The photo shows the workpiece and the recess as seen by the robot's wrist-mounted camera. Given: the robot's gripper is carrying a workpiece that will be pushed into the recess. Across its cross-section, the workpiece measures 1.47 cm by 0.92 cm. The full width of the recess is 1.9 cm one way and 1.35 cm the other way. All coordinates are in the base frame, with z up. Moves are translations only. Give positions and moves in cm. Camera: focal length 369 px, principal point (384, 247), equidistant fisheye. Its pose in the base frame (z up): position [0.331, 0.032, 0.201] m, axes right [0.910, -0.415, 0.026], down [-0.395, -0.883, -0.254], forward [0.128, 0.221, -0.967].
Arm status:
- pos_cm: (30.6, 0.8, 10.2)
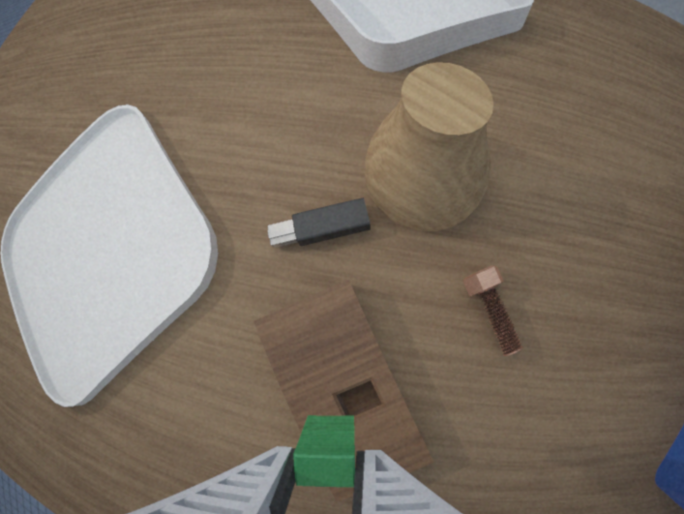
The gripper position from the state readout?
(30.6, 0.8, 10.2)
